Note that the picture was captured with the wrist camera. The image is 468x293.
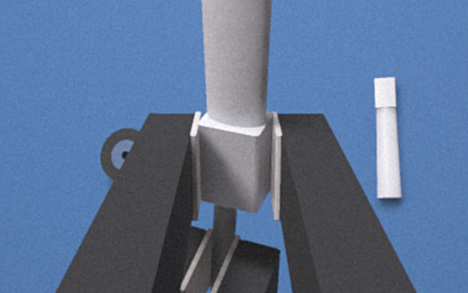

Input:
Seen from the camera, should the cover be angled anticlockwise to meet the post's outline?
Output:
Yes
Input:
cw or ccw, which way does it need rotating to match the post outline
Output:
ccw
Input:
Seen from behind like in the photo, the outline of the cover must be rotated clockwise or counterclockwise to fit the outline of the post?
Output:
counterclockwise
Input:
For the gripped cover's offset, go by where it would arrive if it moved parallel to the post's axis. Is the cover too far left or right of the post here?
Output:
right
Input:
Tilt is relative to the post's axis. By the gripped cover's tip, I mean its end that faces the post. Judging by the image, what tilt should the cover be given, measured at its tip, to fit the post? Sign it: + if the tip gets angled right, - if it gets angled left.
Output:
-3.0°
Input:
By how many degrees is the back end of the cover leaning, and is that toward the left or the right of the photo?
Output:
3.0°, toward the left.
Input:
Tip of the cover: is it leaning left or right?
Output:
Right.
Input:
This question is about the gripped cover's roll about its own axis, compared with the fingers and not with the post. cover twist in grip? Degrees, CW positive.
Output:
+21.3°
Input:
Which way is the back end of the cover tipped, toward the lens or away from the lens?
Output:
Away from the lens
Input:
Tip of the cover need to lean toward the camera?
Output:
No
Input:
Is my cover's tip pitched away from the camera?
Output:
No.
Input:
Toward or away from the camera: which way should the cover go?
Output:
Away from the camera
